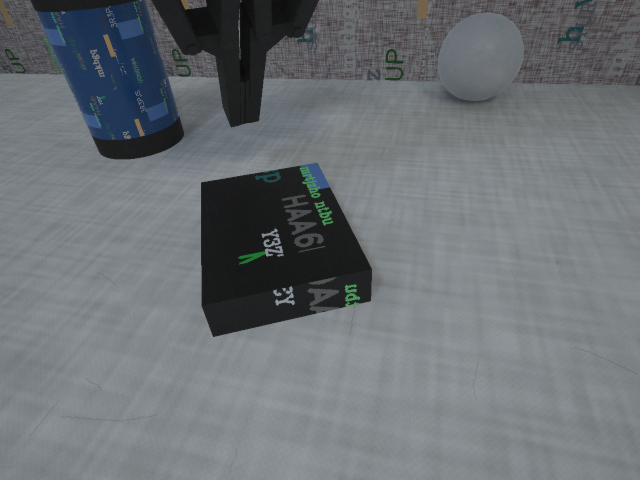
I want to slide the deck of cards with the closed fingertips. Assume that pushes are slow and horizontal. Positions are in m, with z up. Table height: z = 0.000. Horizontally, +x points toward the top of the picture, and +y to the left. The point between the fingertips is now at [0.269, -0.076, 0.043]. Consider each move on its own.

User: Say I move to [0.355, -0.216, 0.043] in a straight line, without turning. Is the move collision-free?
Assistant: Yes

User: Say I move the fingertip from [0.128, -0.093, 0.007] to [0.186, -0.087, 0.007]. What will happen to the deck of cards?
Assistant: It slides, and turns clockwise by about 5° (seen from above).

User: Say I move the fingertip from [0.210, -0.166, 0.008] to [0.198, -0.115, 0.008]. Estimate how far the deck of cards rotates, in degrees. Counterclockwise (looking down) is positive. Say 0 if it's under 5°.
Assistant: -6

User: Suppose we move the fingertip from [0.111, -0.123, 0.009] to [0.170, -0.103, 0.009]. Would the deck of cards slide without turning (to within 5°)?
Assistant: Yes.

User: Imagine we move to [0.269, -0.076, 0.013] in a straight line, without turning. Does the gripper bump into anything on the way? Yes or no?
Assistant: No
